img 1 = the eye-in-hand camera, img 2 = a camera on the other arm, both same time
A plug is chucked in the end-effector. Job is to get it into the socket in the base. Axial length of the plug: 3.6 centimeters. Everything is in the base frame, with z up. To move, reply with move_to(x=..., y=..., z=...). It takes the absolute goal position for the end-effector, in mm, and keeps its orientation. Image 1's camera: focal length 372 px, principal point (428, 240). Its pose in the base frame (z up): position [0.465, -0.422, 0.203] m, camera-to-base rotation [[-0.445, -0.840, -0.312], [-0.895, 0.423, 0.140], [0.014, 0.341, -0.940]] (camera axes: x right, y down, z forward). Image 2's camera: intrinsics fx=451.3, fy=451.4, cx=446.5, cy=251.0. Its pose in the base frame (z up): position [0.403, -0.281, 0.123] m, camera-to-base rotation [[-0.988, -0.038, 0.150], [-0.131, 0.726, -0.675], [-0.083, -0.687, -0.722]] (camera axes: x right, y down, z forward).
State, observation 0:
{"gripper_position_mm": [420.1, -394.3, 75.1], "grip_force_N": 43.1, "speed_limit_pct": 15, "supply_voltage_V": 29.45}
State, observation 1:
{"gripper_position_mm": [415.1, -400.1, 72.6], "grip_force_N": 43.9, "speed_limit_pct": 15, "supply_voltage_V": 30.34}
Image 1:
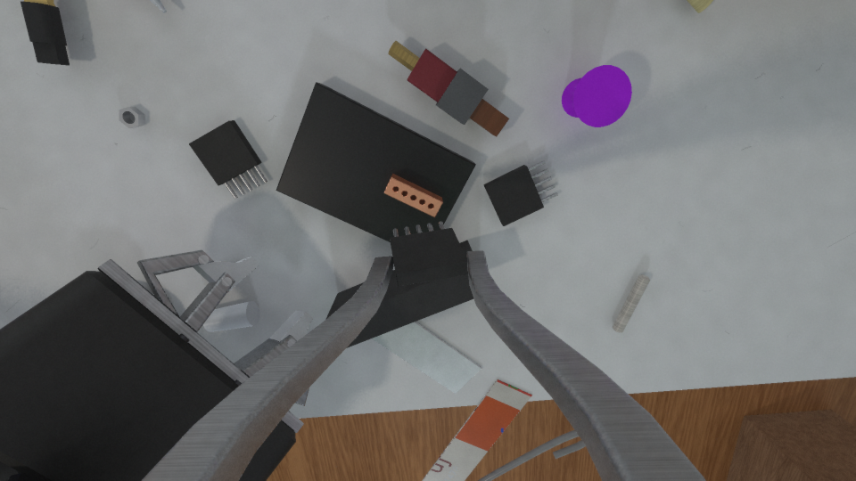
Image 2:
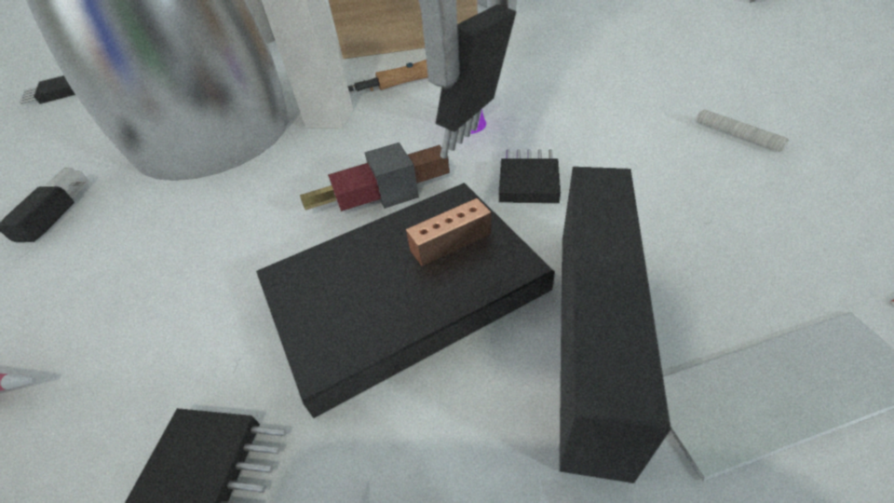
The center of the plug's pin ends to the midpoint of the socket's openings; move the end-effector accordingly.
move_to(x=421.1, y=-400.1, z=40.3)

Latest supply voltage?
30.34 V
